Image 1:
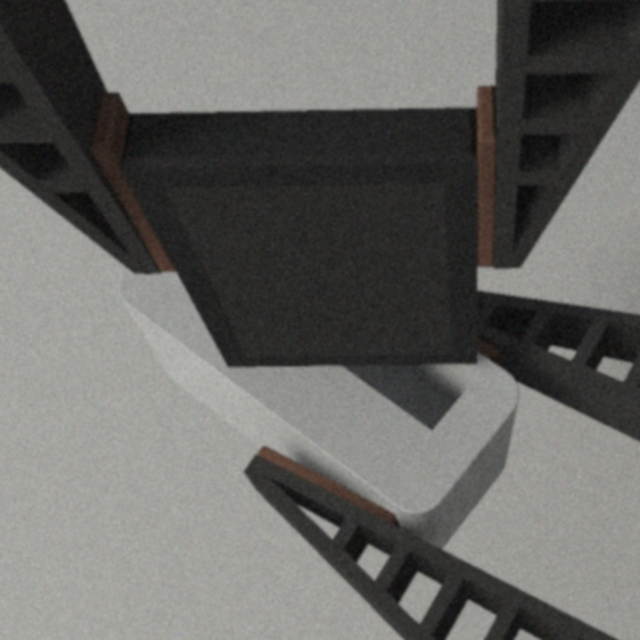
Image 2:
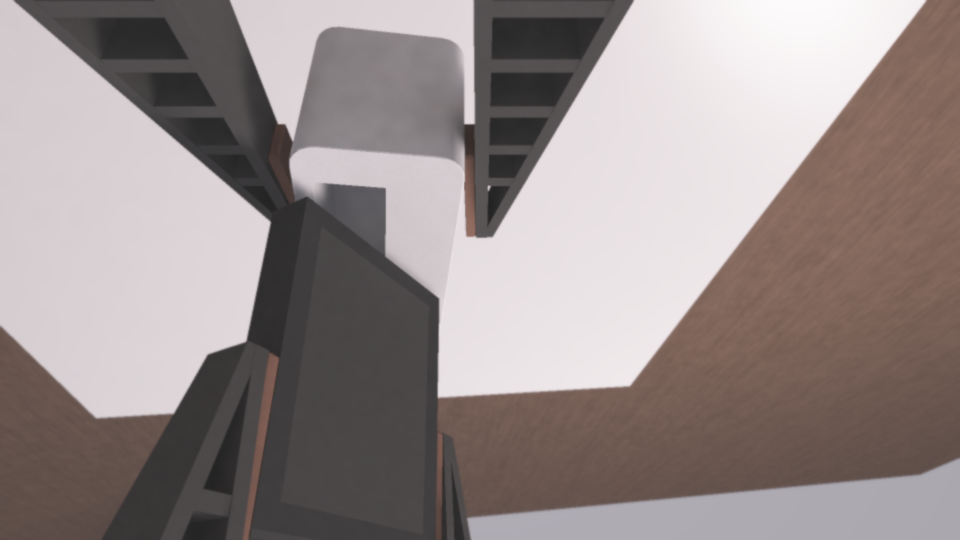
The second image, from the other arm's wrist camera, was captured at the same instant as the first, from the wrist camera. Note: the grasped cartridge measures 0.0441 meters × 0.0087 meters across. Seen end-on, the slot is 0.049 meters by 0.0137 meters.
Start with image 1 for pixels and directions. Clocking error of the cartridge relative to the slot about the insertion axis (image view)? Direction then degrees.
CCW 37 deg

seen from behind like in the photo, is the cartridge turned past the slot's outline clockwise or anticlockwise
anticlockwise

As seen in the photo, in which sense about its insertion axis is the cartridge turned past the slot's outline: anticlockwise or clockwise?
anticlockwise

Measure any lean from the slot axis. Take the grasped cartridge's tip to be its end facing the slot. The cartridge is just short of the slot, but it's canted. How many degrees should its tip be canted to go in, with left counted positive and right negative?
+2°

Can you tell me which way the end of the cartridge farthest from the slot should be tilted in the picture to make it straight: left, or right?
Right

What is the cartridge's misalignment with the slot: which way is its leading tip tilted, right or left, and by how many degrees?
Right, 2 degrees

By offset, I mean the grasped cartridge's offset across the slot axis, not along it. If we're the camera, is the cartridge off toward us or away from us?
toward us
